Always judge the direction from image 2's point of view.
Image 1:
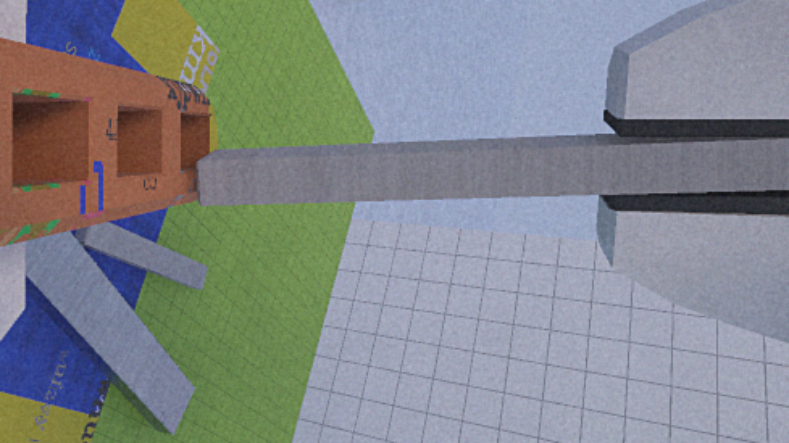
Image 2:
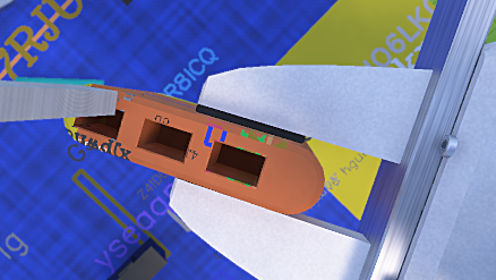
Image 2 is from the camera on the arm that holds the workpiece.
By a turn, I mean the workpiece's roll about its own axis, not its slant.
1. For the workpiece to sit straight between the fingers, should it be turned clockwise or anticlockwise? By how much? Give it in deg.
Anticlockwise, 8 deg

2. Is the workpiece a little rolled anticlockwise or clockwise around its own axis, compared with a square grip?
Clockwise
